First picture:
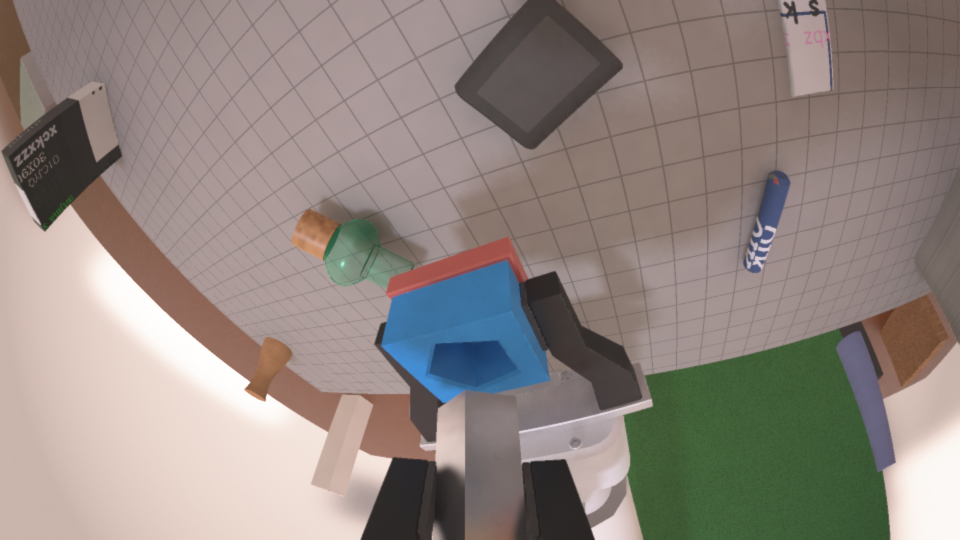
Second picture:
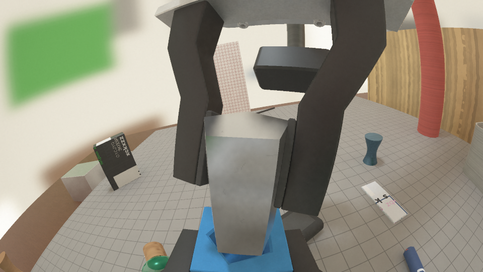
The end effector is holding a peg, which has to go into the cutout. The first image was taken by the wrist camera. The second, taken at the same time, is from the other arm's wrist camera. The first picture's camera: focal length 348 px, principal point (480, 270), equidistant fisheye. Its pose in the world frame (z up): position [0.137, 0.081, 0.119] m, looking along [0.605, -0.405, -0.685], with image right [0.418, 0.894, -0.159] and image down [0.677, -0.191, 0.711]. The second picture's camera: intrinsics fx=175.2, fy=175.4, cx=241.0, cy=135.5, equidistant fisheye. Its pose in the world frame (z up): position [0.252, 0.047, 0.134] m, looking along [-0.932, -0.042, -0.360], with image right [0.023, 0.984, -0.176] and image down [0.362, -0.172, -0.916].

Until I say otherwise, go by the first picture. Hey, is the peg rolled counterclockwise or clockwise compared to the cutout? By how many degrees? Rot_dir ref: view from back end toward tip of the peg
Clockwise, 23 deg
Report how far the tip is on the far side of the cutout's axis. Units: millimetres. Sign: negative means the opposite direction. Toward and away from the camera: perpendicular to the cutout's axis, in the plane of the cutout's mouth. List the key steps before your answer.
The first picture: tip at (480, 408), cutout at (470, 367)
The second picture: tip at (242, 232), cutout at (241, 235)
Let g be the gap along the axis, d the offset away from the first picture's camera, and s the offset to the right in the first picture
s ≈ 2.5 mm
In the first picture it looks 11.1 mm out along the axis: 0.85 g + 0.53 d - 0.01 s = 11.1
In the second picture it looks 1.2 mm out along the axis: 0.59 g - 0.74 d - 0.33 s = 1.2
Solving: g = 9.9 mm, d = 5.1 mm
Final answer: +5.1
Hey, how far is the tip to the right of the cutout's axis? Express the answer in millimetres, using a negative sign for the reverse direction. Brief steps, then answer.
Tip at (480, 408), cutout at (470, 367)
Gap along the axis ≈ 9.9 mm
Pushed straight in, it lands at (480, 377)
Its miss has a component of 9.2 px right
Scale that way ≈ 3.65 px/mm
Offset = 9.2 / 3.65 = 2.5 mm
Final answer: +2.5
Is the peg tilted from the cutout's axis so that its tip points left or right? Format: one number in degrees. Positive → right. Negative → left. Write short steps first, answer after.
Tip at (480, 408)
30 mm back along its center line: (482, 520)
If it were straight, that would be at (480, 520)
The difference has a component of 2.3 px right
At about 4.43 px/mm, that's 2.3 / 4.43 = 0.5 mm
Its back end leans asin(0.5 / 30) = 1° that way, so its tip points left
Final answer: -1
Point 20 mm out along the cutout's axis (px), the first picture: (469, 436)
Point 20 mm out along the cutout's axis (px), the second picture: (241, 199)
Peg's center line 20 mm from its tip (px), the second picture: (243, 186)
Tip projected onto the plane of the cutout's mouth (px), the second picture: (242, 247)
